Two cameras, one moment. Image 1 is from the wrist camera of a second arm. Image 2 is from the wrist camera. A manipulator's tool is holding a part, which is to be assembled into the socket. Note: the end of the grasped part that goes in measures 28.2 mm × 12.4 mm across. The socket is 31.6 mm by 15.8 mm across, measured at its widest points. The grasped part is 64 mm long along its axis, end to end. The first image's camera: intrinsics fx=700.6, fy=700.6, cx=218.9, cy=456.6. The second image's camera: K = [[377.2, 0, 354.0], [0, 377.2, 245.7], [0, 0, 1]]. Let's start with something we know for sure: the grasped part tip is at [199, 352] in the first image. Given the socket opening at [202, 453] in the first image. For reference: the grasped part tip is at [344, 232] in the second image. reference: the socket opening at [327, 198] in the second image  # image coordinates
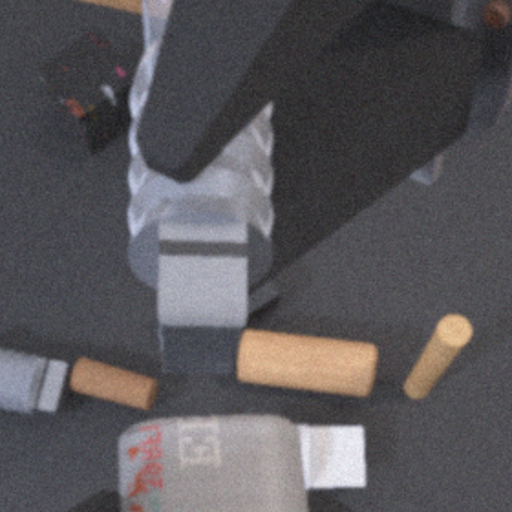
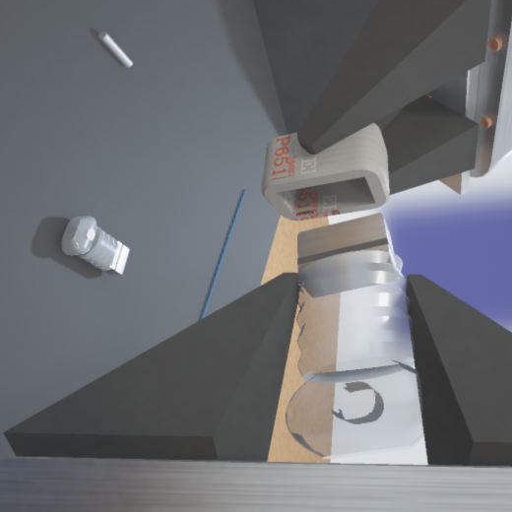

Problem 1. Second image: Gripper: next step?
Swing the part's tail end 5 deg left and 5 deg away from the camera, pivoting on its tip. Move the part 6.2 mm left and 2.2 mm away from the camera. Then slide it straight in.

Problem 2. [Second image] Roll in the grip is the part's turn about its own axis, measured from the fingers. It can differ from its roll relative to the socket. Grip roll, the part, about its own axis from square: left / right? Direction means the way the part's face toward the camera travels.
left

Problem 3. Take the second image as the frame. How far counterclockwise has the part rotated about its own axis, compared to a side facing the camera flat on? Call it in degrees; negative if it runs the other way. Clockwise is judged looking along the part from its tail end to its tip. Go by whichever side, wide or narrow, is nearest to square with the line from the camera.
13
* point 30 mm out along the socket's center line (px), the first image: [192, 285]
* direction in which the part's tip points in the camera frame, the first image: [0.00, 0.99, -0.13]
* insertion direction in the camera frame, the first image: [0.06, 0.97, -0.24]
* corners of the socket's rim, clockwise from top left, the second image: [275, 192], [364, 176], [375, 203], [294, 216]
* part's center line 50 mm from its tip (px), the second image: [361, 390]
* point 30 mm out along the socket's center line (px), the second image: [324, 277]
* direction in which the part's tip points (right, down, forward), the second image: [-0.10, -0.84, 0.54]
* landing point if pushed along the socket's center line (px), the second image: [344, 194]
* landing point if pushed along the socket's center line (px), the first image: [205, 442]
